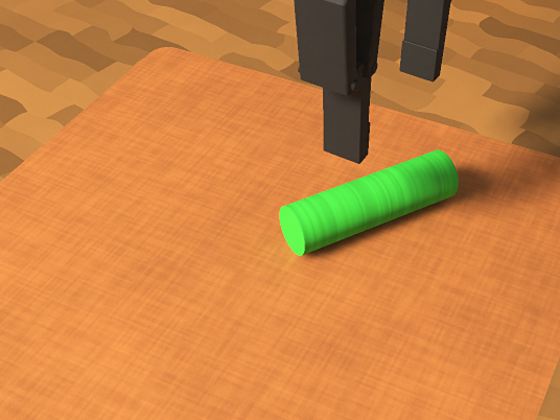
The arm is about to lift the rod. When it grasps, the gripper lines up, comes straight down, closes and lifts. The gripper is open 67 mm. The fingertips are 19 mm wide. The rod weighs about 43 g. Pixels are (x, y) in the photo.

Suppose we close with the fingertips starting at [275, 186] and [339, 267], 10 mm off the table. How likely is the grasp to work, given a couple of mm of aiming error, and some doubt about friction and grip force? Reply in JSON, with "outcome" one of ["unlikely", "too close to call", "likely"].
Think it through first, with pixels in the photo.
Way in: clear.
The fingers overlap it by 16 mm from their tips.
Width at the pads: 25 mm
Once gripped, the pads press on it head-on.
Weight: about 43 g
Center of mass: [370, 201], 36 mm horizontally from the middle of where it's gripped
The pads can hold that.
Answer: {"outcome": "likely"}
